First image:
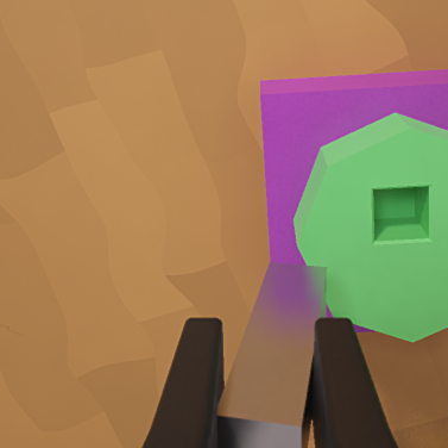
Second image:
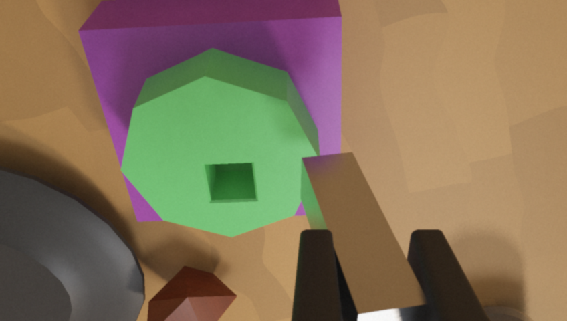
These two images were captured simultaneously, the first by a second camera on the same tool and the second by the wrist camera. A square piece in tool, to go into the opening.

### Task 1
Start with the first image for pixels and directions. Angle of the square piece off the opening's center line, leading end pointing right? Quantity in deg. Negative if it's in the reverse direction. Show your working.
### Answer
Leading end at (297, 290)
30 mm back along its center line: (276, 380)
If it were straight, that would be at (309, 379)
The difference has a component of 31.4 px left
At about 5.62 px/mm, that's 31.4 / 5.62 = 5.6 mm
Its back end leans asin(5.6 / 30) = 11° that way, so its leading end points right
Answer: +11

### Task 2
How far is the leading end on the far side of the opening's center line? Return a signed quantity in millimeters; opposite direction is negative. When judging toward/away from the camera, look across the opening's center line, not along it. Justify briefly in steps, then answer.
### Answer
The first image: leading end at (297, 290), opening at (402, 215)
The second image: leading end at (325, 175), opening at (230, 183)
Let g be the gap along the axis, d the offset away from the first image's camera, and s the offset to the right in the first image
s ≈ -28.8 mm
In the first image it looks 2.9 mm out along the axis: 0.44 g + 0.88 d + 0.2 s = 2.9
In the second image it looks -5.1 mm out along the axis: 0.64 g - 0.67 d + 0.37 s = -5.1
Solving: g = 12.5 mm, d = 3.6 mm
Answer: +3.6

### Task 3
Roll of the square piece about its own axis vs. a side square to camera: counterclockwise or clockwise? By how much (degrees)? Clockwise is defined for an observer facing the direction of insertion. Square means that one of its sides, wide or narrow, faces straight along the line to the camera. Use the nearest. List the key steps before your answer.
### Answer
Across its leading end, its midline runs from (269, 288) to (326, 293)
Square to the camera, that would run from (270, 282) to (325, 298)
So it's rolled about 12° counterclockwise
Answer: counterclockwise, 12 degrees

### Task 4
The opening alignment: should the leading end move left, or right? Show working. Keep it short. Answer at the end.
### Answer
Leading end at (297, 290), opening at (402, 215)
Gap along the axis ≈ 12.3 mm
Pushed straight in, it lands at (294, 264)
Its miss has a component of 117.7 px left
Scale that way ≈ 4.09 px/mm
Offset = 117.7 / 4.09 = 28.8 mm
Answer: right
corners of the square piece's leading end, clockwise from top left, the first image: (269, 262), (327, 267), (325, 319), (269, 313)
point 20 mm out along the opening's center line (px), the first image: (424, 252)
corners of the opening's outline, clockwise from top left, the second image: (204, 165), (251, 163), (256, 199), (210, 201)
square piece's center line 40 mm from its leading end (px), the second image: (376, 300)
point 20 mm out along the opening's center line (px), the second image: (223, 232)
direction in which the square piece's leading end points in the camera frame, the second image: [-0.18, -0.58, 0.79]
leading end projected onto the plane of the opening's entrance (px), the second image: (323, 147)
